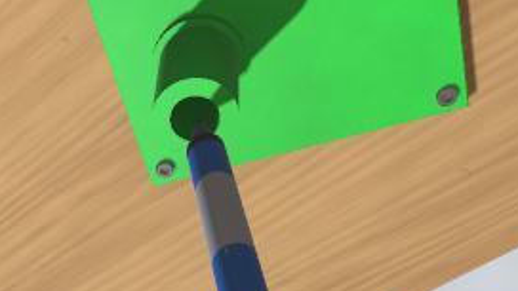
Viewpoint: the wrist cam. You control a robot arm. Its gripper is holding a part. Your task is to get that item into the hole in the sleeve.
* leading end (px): x=197, y=120
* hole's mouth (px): x=194, y=119
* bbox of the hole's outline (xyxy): [169, 95, 220, 141]
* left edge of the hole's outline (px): x=169, y=118
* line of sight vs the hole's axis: 28 degrees
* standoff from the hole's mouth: 0.18 cm
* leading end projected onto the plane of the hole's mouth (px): x=197, y=116
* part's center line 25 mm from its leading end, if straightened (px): x=194, y=171

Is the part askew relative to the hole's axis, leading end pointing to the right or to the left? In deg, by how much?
8 degrees left

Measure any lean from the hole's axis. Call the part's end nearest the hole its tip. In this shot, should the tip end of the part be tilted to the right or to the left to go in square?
It should be tilted to the right.
